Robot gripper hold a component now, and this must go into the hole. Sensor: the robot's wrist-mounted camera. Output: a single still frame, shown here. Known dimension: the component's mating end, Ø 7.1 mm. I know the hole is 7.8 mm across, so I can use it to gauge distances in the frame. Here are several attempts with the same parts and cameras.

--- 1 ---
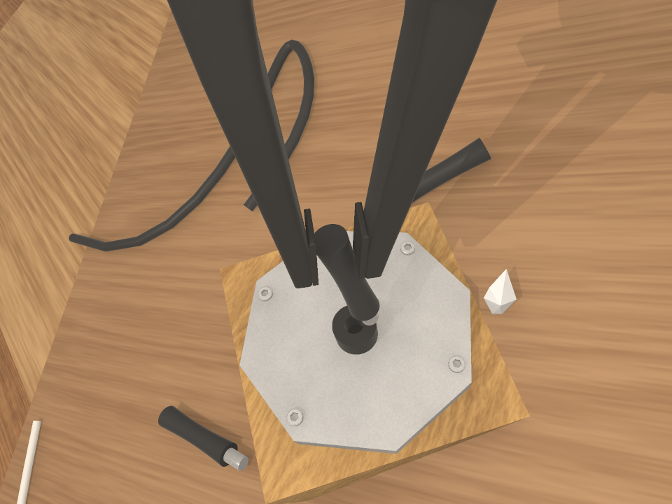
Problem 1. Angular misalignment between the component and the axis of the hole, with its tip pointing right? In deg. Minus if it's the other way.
7

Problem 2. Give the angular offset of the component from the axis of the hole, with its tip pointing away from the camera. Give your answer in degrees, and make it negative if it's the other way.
-6

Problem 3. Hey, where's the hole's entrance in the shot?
(354, 324)

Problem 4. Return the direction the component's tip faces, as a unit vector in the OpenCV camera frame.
[0.28, 0.52, 0.81]

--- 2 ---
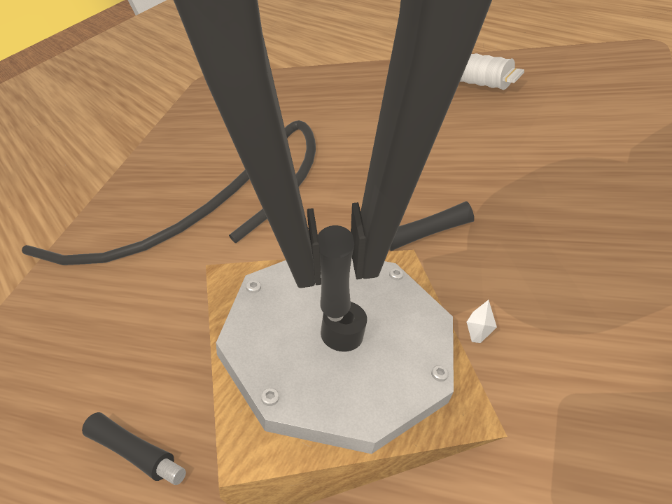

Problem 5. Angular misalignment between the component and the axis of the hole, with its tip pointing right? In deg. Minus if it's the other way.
3

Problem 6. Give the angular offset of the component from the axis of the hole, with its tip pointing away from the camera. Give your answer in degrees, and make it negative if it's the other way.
19

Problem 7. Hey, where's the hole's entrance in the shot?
(345, 317)

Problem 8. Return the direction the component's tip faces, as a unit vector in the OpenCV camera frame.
[0.00, 0.49, 0.87]

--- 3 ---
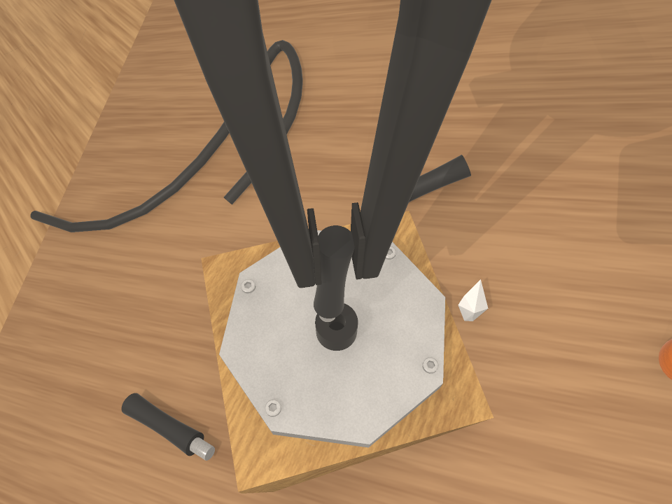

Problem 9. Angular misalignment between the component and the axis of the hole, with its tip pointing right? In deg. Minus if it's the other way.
-4

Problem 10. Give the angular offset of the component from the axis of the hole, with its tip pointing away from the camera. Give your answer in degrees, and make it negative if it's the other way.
0

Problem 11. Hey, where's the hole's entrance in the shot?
(336, 321)

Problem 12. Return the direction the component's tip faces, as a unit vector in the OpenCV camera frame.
[-0.06, 0.50, 0.87]

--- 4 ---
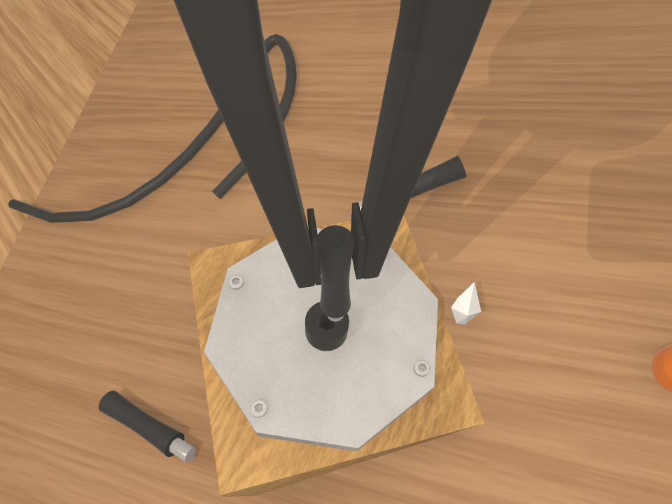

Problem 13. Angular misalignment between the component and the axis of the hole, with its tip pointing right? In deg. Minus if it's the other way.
3

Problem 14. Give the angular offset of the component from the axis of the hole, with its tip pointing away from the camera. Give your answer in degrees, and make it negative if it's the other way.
1

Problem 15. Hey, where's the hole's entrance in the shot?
(327, 321)

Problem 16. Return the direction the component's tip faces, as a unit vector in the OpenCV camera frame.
[0.00, 0.49, 0.87]

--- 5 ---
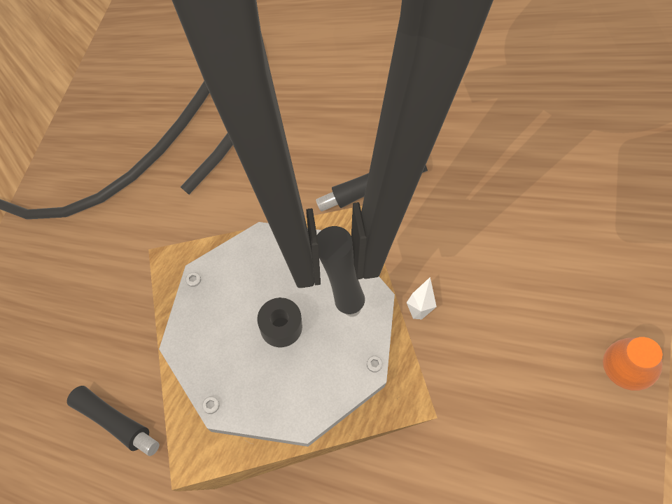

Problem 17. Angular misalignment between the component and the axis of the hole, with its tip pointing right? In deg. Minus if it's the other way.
9

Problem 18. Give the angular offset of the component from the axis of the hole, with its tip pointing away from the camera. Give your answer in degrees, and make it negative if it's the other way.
1

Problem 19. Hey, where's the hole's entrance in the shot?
(279, 317)

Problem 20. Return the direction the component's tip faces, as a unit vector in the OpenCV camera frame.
[0.13, 0.45, 0.88]

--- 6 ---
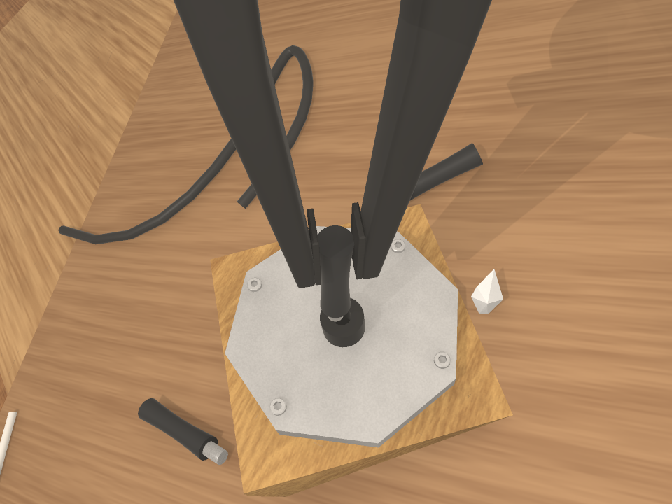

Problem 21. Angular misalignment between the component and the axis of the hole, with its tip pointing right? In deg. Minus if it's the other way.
-5

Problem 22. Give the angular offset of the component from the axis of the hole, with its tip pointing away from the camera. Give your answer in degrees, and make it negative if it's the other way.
3

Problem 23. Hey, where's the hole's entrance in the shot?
(341, 316)

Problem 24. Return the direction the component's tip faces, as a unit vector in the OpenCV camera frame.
[0.00, 0.49, 0.87]

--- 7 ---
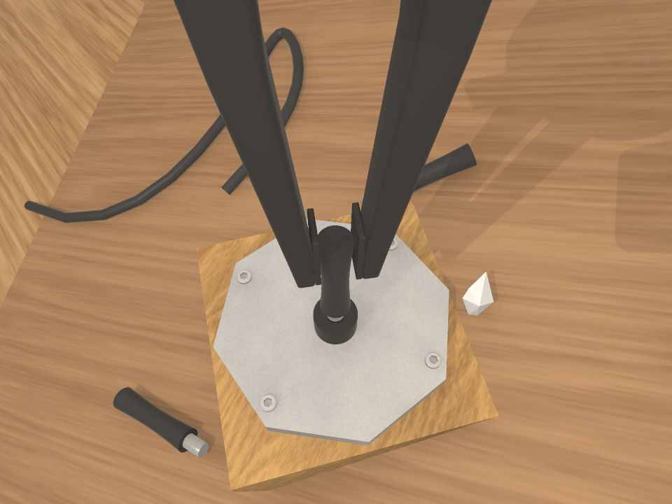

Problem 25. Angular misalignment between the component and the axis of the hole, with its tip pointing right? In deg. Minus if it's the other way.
0

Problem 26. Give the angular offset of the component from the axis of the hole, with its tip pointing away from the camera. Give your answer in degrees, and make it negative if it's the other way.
0

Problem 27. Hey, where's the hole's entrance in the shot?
(335, 313)

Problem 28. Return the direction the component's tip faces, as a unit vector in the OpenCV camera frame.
[0.00, 0.49, 0.87]

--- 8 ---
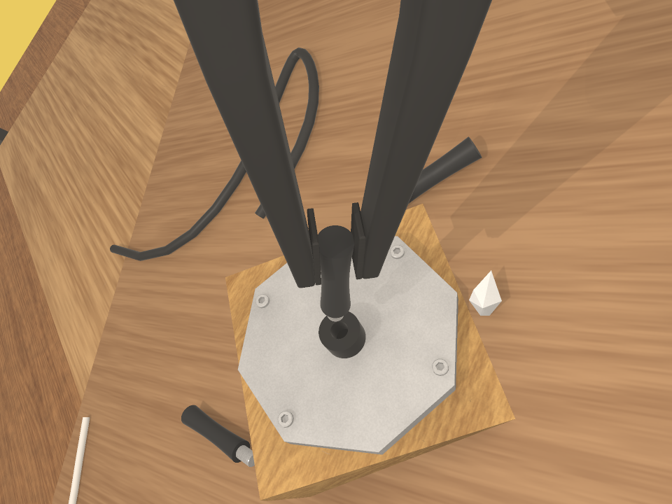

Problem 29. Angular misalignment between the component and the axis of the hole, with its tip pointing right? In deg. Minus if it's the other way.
-15

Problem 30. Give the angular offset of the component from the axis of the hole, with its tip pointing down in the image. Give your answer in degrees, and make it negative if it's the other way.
1

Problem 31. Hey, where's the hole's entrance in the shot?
(339, 330)

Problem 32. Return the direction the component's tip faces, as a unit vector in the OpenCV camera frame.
[0.00, 0.49, 0.87]
